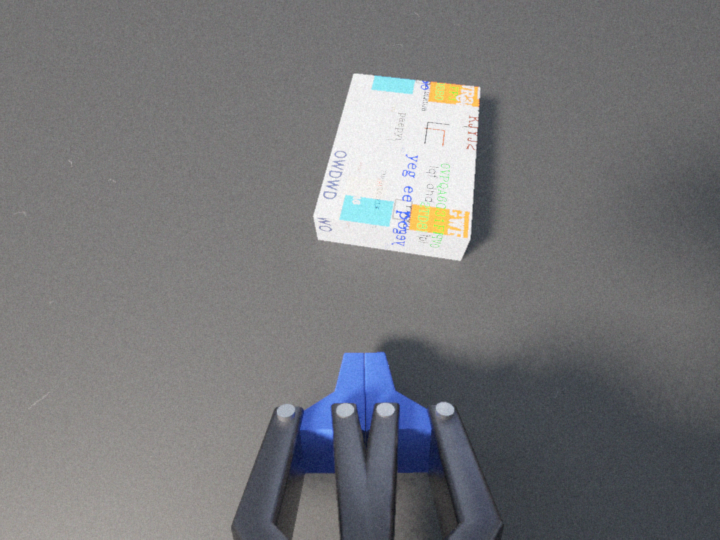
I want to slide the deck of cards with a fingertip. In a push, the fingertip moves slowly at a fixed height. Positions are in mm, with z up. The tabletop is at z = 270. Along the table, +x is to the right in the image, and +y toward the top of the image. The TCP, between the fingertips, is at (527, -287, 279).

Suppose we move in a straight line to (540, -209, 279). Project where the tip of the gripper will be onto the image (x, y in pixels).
(395, 185)

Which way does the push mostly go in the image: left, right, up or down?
up

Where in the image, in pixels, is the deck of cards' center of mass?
(403, 159)

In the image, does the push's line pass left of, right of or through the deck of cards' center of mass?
Through it

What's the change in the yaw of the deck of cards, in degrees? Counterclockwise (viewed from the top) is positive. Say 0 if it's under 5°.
0
